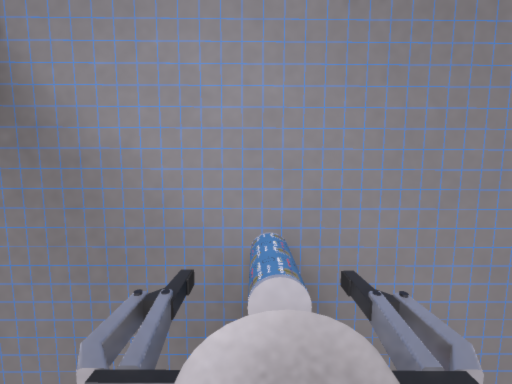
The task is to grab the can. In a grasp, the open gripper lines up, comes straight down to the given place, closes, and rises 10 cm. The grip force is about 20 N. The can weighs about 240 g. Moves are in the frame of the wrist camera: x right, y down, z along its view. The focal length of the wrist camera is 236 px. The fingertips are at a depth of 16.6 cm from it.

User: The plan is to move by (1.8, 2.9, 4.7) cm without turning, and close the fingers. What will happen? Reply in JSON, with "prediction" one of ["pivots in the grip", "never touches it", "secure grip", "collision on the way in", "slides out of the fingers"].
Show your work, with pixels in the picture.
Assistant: Open fingertips: (227, 290) and (341, 291)
Their height above the table: 11.5 cm
Way in: clear.
The fingers overlap it by 1.9 cm from their tips.
Width at the pads: 5.3 cm
Once gripped, the pads press on it head-on.
Weight: about 240 g
Center of mass: (273, 272), 0.4 cm horizontally from the middle of where it's gripped
The pads can hold that.
Answer: {"prediction": "secure grip"}

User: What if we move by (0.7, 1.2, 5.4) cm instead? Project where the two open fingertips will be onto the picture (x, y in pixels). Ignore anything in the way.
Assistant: (216, 268) and (327, 269)

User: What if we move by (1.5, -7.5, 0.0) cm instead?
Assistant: (215, 170) and (361, 171)
